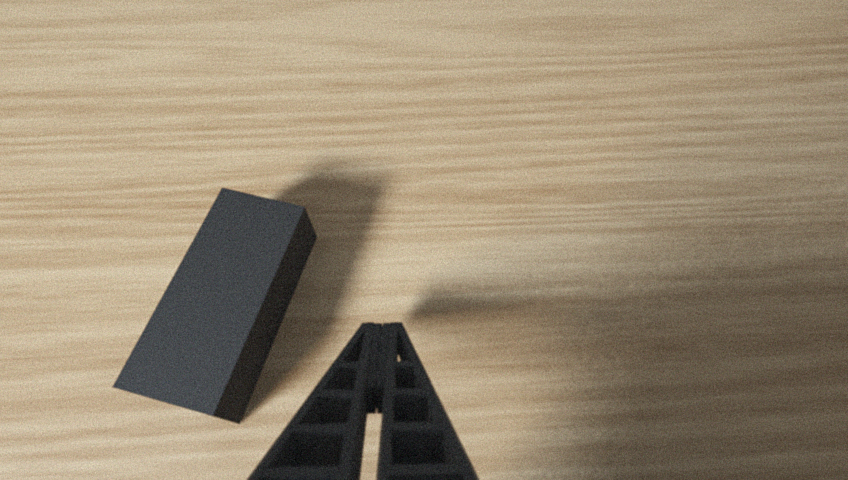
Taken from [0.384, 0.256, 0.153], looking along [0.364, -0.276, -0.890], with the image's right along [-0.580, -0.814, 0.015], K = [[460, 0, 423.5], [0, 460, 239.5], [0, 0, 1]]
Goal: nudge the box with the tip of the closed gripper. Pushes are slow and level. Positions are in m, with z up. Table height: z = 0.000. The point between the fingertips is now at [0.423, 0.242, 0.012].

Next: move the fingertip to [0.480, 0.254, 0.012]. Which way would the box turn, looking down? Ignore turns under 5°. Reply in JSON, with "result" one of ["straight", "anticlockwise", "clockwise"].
{"result": "anticlockwise"}

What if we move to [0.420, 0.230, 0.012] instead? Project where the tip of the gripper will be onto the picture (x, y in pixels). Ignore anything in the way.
[417, 320]

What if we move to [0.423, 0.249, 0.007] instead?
[365, 350]

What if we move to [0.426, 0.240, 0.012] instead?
[380, 321]

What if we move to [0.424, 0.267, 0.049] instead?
[274, 347]
